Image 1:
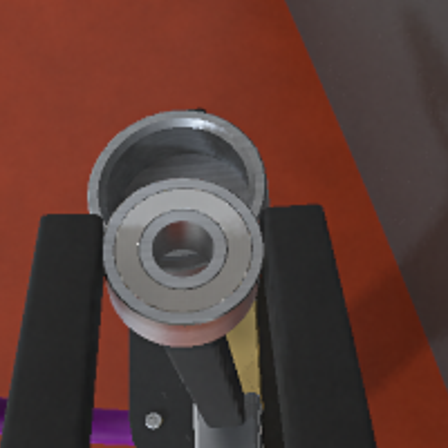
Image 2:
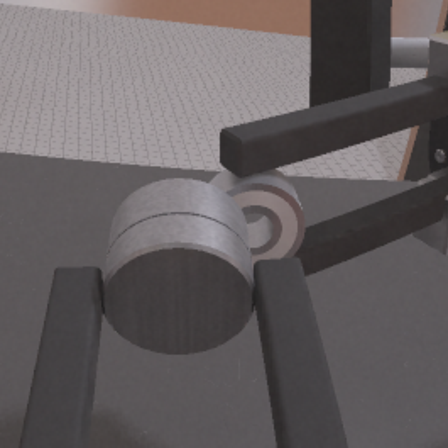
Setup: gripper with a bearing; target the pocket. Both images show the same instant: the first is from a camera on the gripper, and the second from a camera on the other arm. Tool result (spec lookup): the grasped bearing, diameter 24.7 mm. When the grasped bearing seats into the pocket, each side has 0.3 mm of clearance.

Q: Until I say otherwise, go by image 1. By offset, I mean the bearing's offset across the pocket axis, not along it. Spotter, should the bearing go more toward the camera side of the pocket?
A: No
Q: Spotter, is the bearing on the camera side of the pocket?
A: Yes
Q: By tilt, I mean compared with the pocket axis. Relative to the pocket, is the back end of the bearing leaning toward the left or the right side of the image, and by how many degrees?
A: Toward the right side, 7.2 degrees
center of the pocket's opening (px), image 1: (175,186)
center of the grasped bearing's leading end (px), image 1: (183,275)
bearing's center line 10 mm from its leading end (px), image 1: (182,253)
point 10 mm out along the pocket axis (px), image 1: (167,161)
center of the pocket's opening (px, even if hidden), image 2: (179,234)
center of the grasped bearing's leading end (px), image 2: (253,230)
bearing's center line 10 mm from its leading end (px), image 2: (249,211)
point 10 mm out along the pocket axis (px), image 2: (179,210)
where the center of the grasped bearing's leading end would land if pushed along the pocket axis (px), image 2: (254,235)
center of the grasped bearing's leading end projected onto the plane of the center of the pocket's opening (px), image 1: (184,278)
